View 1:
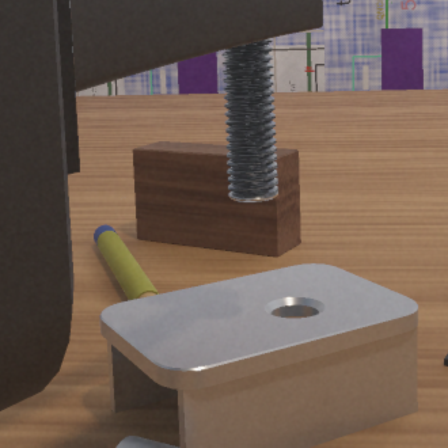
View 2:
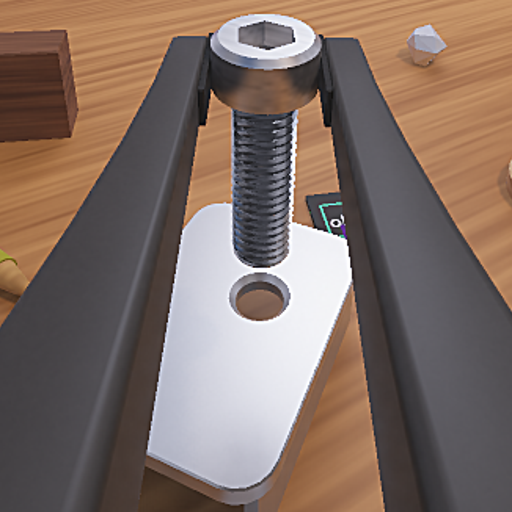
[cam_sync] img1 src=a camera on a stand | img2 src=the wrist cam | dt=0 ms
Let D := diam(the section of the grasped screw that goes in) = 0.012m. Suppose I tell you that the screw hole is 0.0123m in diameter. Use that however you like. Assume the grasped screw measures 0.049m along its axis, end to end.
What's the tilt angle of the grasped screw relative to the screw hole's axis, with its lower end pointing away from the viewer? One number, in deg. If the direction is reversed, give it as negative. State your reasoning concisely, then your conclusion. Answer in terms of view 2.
Lower end at [261, 247]
30 mm back along its center line: [264, 126]
If it were straight, that would be at [262, 123]
The difference has a component of 3.2 px toward the viewer
At about 3.08 px/mm, that's 3.2 / 3.08 = 1.0 mm
Its top leans asin(1.0 / 30) = 2° that way, so its lower end points away from the viewer
=> 2
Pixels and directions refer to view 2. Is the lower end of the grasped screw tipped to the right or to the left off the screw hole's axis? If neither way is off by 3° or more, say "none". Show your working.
Lower end at [261, 247]
30 mm back along its center line: [264, 126]
If it were straight, that would be at [262, 123]
The difference has a component of 1.9 px to the right
At about 5.52 px/mm, that's 1.9 / 5.52 = 0.3 mm
Its top leans asin(0.3 / 30) = 1° that way, so its lower end points to the left
=> none
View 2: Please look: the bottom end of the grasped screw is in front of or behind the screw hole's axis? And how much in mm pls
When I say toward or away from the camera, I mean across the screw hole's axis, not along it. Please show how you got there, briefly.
View 2: lower end at [261, 247], screw hole at [259, 295]
View 1: lower end at [253, 195], screw hole at [294, 307]
Let g be the gap along the axis, d the offset away from view 2's camera, and s the offset to the right in view 2
s ≈ 0.3 mm
In view 2 it looks 9.2 mm out along the axis: 0.67 g + 0.75 d = 9.2
In view 1 it looks 25.5 mm out along the axis: 0.94 g + 0.28 d - 0.19 s = 25.5
Solving: g = 32.1 mm, d = -16.4 mm
=> in front, 16.4 mm
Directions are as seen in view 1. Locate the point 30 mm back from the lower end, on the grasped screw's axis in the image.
[247, 67]
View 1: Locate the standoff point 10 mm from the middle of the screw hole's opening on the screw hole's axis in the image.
[293, 269]
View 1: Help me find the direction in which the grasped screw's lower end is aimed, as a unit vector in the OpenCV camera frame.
[0.04, 0.98, 0.18]
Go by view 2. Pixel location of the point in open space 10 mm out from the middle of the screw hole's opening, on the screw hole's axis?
[259, 266]
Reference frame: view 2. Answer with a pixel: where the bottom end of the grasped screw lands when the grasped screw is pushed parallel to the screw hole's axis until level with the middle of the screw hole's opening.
[260, 354]
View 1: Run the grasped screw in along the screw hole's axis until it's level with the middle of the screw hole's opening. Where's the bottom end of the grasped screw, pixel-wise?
[257, 328]
